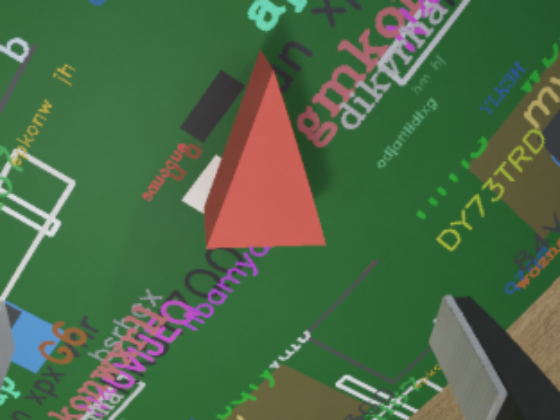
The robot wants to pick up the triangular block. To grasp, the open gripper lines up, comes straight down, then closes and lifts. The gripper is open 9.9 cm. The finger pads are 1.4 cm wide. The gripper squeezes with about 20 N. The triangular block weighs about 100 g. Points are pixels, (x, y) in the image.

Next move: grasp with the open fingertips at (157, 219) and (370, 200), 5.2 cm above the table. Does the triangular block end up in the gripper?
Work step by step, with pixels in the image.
Way in: clear.
Between the pads: nothing. They close 1.0 cm short of it.
Answer: No.
